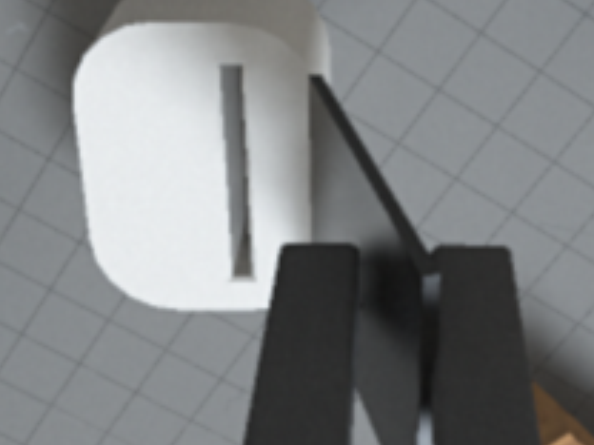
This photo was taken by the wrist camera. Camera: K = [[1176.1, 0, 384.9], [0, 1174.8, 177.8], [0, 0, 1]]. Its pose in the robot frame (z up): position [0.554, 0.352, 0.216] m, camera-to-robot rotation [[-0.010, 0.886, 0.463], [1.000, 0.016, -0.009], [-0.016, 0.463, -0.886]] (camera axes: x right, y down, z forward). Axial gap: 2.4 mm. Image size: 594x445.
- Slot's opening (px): (236, 177)
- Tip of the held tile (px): (316, 182)
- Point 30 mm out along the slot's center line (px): (205, 287)
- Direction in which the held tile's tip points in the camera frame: [-0.27, -0.45, 0.85]
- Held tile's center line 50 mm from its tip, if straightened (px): (285, 398)

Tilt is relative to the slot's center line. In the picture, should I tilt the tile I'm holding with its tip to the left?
No

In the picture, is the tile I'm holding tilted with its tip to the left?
Yes

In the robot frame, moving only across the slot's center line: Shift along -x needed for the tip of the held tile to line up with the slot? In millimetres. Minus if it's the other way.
-0.6

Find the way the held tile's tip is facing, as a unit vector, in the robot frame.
[0.00, -0.28, -0.96]

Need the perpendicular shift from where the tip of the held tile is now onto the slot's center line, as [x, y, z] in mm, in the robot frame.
[0.6, -12.1, 0.0]

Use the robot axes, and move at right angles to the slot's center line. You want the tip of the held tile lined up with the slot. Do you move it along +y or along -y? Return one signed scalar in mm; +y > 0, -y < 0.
-12.1

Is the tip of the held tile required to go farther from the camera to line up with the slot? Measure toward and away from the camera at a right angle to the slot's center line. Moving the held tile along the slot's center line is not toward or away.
Yes

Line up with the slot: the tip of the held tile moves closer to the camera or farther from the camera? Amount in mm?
Farther, 3.2 mm
